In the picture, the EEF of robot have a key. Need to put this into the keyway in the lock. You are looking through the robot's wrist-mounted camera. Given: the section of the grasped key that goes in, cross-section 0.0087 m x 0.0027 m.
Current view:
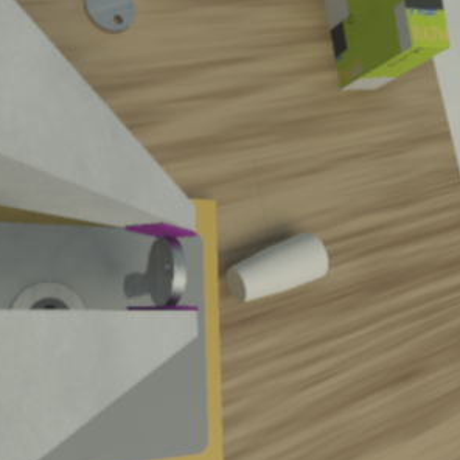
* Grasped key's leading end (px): (127, 287)
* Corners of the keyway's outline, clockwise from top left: (44, 305), (54, 305), (55, 333), (44, 334)
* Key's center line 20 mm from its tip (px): (148, 278)
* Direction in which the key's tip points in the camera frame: [-0.51, 0.11, 0.85]
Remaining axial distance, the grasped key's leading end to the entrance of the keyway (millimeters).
Hard to tell from nearly end-on: roughly 0 to 22 mm. A side view would settle it.
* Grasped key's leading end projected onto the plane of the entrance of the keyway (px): (122, 288)
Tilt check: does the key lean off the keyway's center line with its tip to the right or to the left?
Left
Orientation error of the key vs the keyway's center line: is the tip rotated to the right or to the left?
Left
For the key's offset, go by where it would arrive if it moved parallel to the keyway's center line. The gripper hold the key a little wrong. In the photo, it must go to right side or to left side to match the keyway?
Left side
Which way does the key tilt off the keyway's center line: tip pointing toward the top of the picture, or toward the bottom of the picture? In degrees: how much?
4.3° down
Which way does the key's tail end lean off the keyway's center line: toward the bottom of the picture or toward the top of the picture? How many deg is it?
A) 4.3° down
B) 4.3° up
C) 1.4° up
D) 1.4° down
B
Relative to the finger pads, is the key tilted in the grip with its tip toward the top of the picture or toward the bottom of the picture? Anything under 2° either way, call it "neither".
Down
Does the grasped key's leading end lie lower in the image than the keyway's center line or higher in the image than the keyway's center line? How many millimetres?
11.0 mm higher
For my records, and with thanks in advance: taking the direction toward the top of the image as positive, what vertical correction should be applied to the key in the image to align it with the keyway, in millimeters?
-11.0 mm
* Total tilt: 5.5°
